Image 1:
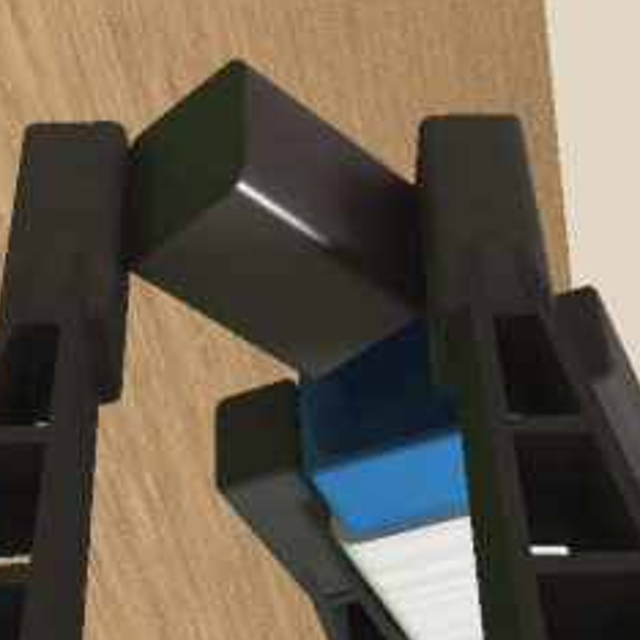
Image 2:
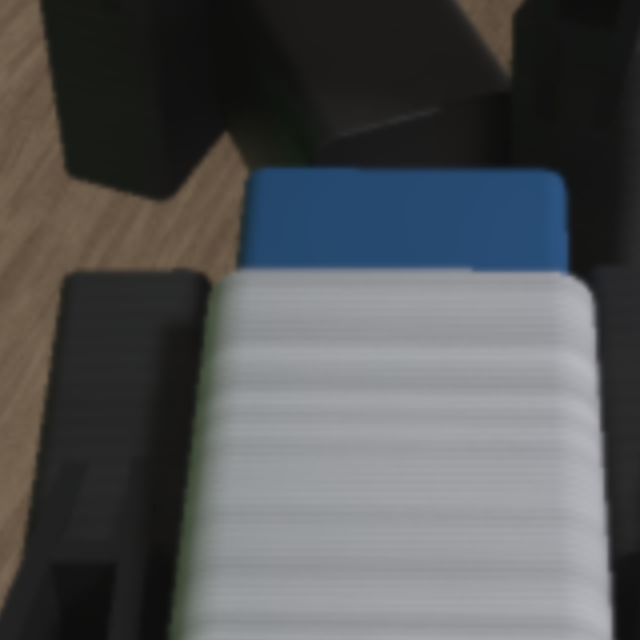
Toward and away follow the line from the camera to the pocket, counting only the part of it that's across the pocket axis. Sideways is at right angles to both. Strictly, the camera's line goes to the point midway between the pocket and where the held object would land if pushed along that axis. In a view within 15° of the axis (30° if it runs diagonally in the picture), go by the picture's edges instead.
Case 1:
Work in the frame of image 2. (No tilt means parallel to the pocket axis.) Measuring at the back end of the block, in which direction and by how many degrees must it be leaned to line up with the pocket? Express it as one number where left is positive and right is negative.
-22.3°
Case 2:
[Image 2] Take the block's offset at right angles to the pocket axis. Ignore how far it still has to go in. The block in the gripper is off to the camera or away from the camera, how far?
Away from the camera, 2 mm.
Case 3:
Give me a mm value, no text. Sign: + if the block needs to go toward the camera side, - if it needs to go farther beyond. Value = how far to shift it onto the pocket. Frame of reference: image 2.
2
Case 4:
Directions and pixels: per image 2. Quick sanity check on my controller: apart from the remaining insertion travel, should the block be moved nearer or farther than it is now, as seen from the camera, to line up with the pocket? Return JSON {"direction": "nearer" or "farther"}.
{"direction": "nearer"}
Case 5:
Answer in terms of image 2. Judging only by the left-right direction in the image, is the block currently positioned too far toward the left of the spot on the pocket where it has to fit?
No
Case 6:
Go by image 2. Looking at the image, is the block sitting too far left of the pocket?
No
